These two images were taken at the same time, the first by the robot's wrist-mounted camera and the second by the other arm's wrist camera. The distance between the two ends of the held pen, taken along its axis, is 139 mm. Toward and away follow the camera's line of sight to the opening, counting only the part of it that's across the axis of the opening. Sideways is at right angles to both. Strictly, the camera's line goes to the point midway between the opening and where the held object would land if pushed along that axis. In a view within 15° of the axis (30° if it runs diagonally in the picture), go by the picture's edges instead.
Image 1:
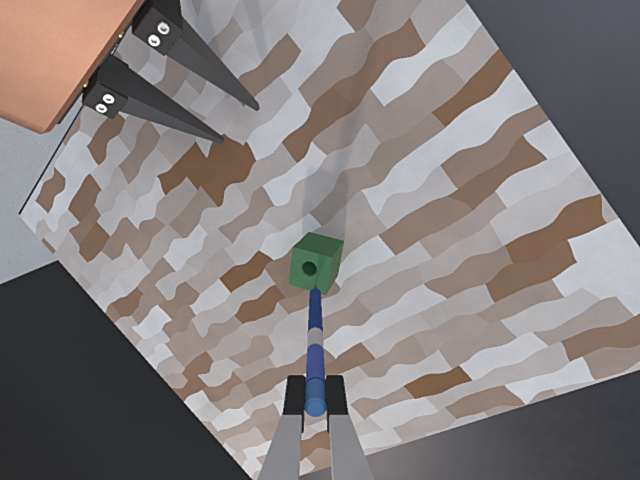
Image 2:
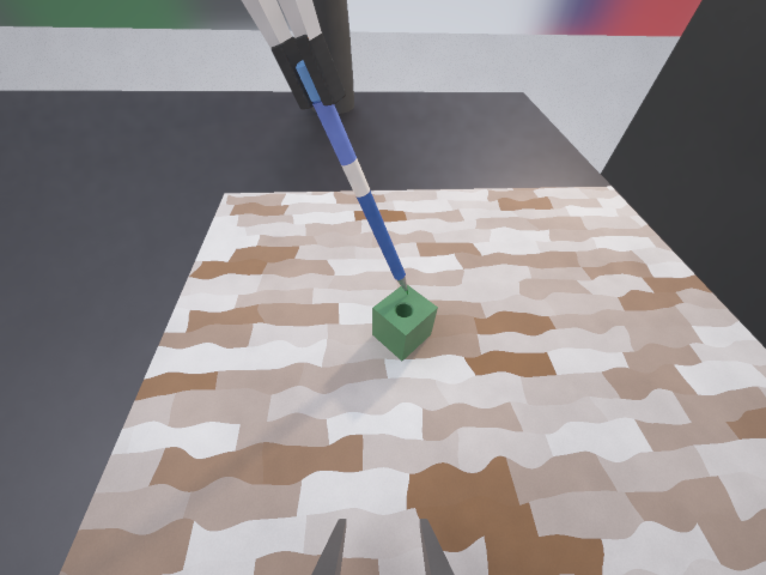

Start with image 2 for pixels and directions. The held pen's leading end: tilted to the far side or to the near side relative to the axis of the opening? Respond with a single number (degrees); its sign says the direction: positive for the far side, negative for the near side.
0
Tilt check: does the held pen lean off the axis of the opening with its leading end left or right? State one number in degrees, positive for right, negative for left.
21
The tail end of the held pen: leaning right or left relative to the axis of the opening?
Left
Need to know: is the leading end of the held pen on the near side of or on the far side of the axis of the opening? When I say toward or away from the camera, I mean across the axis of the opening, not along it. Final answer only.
Far side
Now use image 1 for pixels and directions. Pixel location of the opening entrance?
[308, 268]
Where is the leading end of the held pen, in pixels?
[315, 284]
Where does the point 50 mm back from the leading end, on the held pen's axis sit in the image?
[315, 311]
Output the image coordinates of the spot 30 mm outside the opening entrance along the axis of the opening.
[293, 288]
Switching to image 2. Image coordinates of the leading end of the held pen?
[408, 294]
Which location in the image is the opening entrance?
[404, 309]
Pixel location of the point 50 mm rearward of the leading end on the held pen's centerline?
[383, 238]
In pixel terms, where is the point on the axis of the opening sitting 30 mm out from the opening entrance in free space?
[407, 278]
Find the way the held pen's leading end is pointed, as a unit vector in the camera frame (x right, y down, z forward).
[0.34, 0.65, 0.68]
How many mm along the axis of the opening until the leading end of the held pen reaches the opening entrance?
0.3 mm
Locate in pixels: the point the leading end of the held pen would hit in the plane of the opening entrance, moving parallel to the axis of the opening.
[408, 294]
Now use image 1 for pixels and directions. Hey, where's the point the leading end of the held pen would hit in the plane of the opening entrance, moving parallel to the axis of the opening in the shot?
[315, 284]
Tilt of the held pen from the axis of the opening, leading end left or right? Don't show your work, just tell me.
Left
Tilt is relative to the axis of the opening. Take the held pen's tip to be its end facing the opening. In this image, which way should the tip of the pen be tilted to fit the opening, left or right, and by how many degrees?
Right, 10 degrees
